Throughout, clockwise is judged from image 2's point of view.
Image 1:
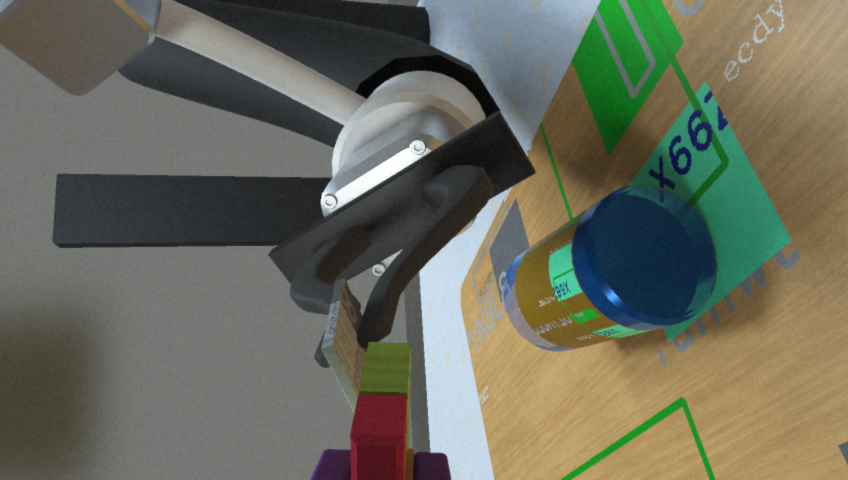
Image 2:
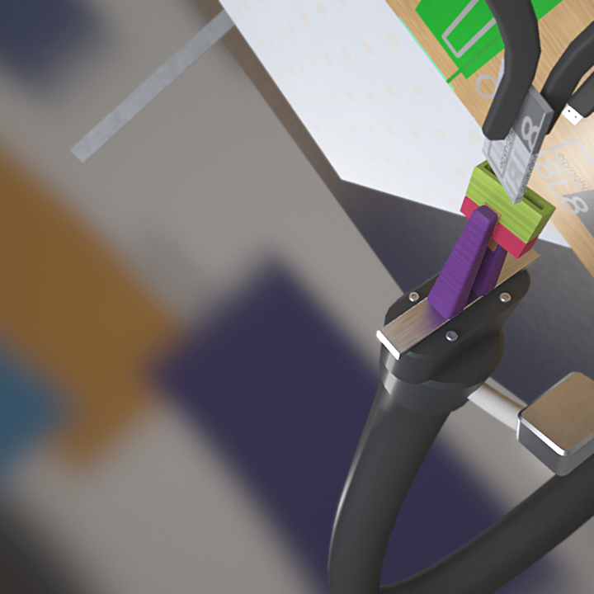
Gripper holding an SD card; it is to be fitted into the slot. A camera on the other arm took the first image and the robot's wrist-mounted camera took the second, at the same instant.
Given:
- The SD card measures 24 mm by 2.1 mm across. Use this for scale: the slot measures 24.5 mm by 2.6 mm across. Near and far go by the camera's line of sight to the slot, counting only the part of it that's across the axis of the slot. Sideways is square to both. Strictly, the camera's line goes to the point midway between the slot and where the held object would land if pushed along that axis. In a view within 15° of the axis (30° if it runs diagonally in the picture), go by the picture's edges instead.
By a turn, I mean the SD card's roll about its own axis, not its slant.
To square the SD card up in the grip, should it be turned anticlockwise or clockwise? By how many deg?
Clockwise, 11°
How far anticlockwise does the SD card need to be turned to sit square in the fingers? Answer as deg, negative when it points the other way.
-11
